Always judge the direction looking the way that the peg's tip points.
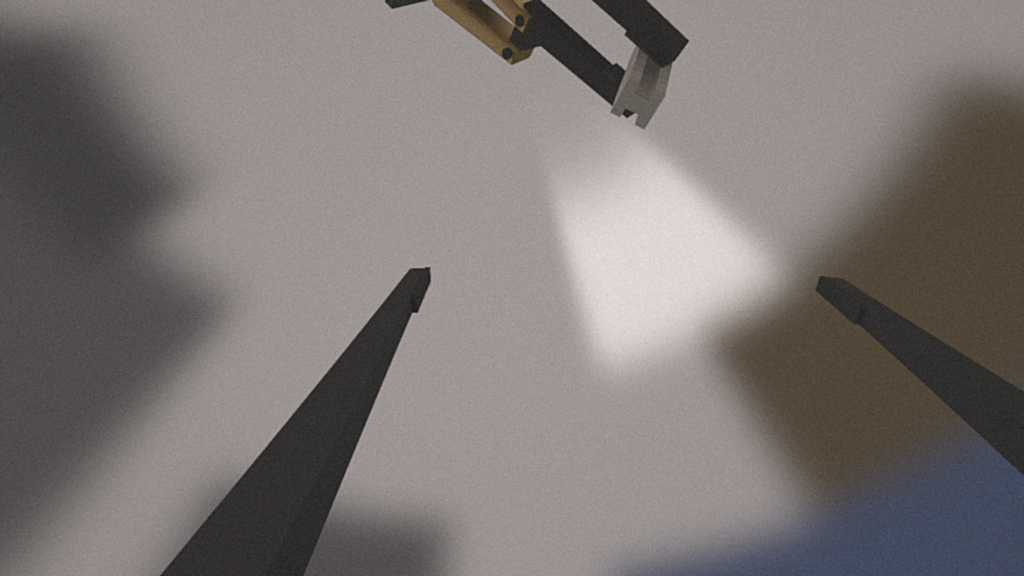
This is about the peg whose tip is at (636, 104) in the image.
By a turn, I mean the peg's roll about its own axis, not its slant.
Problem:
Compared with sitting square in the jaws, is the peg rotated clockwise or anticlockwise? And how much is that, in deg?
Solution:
Clockwise, 5°

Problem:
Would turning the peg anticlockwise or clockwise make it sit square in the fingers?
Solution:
Anticlockwise
